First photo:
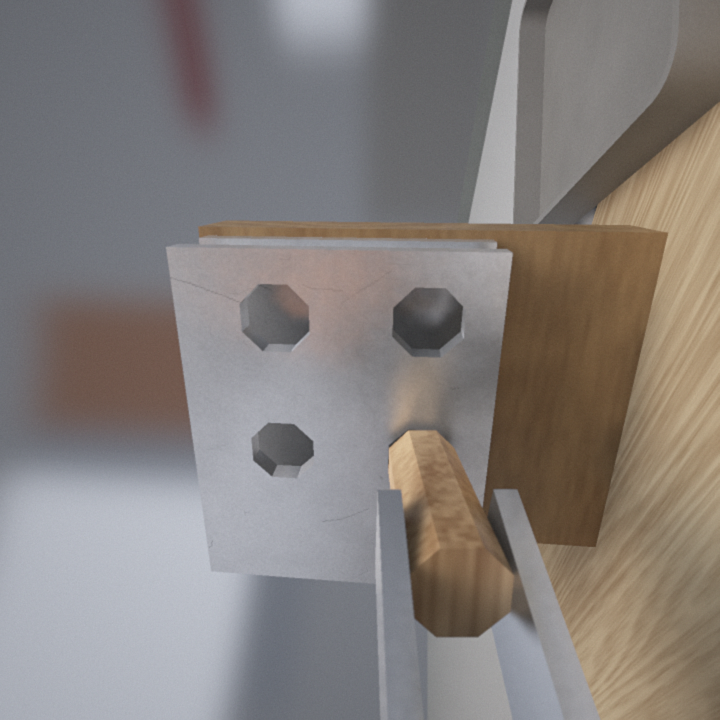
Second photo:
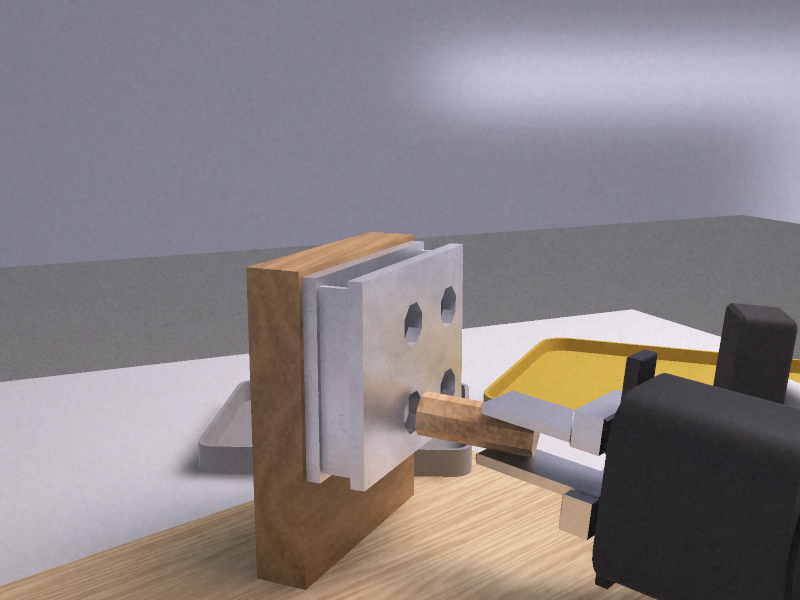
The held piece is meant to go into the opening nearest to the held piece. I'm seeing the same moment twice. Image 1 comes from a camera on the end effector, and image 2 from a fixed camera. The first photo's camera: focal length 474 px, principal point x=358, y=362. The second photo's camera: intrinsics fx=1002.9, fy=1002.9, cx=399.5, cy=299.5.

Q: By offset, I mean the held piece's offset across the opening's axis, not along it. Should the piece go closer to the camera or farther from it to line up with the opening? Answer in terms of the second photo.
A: Closer
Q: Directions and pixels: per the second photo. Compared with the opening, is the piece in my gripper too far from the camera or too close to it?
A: It's too far from the camera.
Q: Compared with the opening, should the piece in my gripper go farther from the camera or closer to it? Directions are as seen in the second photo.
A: It should go closer to the camera.
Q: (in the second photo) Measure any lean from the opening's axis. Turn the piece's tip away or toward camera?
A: away
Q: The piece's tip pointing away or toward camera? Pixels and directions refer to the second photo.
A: toward
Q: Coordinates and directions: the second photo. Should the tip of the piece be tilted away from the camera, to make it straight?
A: Yes
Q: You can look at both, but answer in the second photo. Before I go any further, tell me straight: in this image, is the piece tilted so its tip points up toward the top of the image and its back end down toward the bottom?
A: Yes
